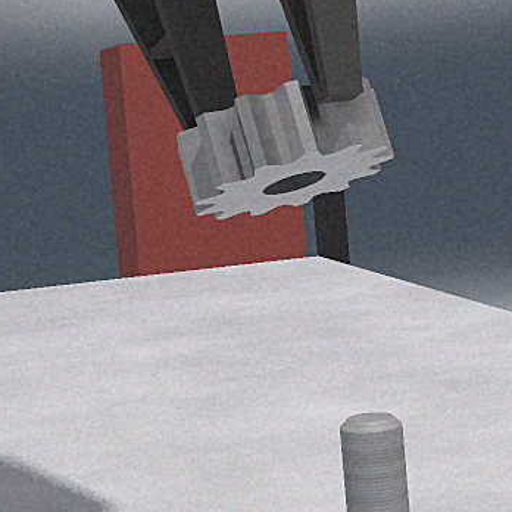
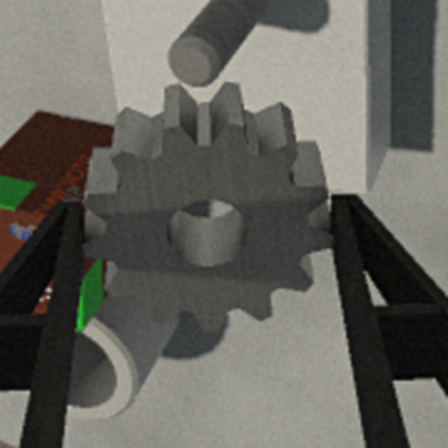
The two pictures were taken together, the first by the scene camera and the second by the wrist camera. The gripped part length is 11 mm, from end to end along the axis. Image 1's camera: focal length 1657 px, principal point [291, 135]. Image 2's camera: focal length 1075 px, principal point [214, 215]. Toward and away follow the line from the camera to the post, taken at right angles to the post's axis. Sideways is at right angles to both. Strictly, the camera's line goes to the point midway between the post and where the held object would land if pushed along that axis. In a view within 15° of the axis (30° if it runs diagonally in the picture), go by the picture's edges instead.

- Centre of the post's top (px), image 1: [370, 417]
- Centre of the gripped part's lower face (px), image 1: [294, 183]
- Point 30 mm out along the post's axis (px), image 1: [352, 212]
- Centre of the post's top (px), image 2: [191, 65]
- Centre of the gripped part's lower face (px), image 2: [206, 186]
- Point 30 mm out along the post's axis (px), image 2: [118, 156]
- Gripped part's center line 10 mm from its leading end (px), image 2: [207, 229]
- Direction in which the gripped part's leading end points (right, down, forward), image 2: [-0.02, -0.55, 0.83]
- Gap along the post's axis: 34 mm
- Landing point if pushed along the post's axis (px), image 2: [277, 75]
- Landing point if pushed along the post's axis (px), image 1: [313, 405]
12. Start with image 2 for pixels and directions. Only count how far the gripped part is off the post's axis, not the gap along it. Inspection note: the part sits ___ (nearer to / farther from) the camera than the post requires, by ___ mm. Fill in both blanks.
Nearer to, 8 mm
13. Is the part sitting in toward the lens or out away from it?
in
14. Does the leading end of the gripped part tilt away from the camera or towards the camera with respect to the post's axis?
Away
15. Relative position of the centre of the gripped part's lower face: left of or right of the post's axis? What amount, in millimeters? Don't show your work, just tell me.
12 mm right
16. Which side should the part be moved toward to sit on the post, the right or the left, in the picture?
left
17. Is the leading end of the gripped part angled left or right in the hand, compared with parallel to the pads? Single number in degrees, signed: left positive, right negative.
0.0
